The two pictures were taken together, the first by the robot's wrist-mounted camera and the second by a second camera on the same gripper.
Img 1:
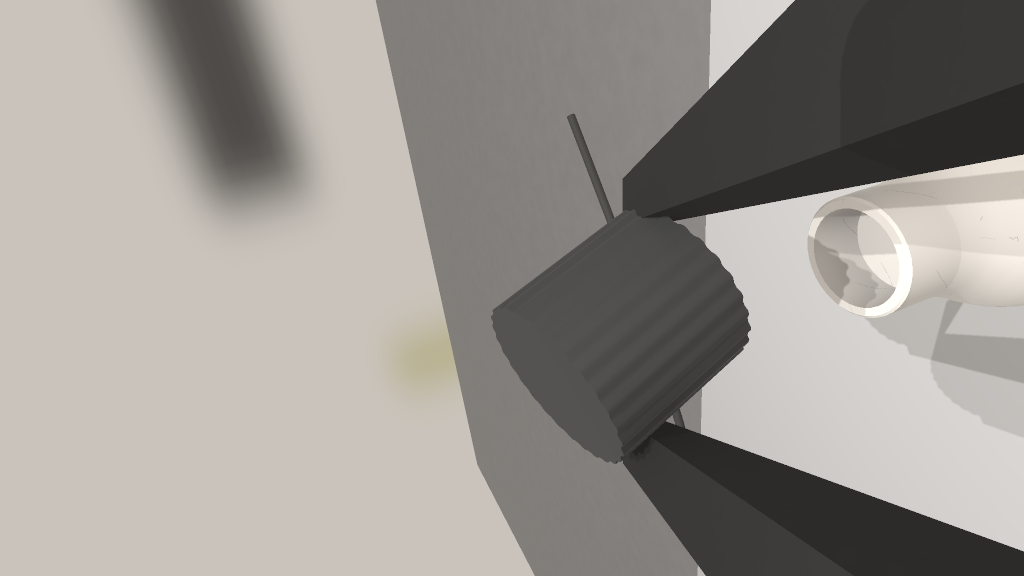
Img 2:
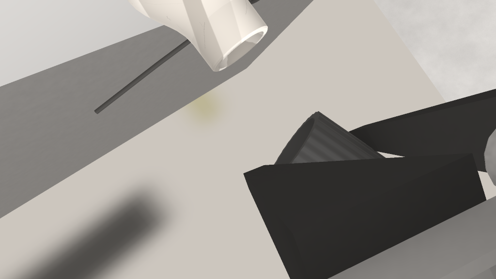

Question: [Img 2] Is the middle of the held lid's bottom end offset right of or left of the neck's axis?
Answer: Left

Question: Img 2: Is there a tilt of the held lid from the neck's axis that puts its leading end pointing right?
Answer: No

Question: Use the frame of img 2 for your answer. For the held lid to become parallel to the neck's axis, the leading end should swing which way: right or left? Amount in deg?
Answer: 18° right

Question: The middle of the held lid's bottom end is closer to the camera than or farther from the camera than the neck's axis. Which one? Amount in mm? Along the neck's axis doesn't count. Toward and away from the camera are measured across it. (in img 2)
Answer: 2 mm closer

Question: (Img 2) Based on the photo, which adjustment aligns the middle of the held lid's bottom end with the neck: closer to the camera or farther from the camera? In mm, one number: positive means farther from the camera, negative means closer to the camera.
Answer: 2
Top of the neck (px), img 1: [853, 258]
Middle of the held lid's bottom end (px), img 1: [674, 285]
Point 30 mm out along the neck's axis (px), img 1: [705, 312]
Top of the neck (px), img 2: [241, 50]
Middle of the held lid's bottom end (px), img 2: [292, 148]
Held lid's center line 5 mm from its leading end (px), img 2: [305, 157]
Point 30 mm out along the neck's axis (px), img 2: [298, 127]
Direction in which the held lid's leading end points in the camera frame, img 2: [-0.83, -0.56, -0.04]
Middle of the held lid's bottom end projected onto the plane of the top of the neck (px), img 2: [226, 61]
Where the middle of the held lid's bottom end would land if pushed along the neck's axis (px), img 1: [844, 226]
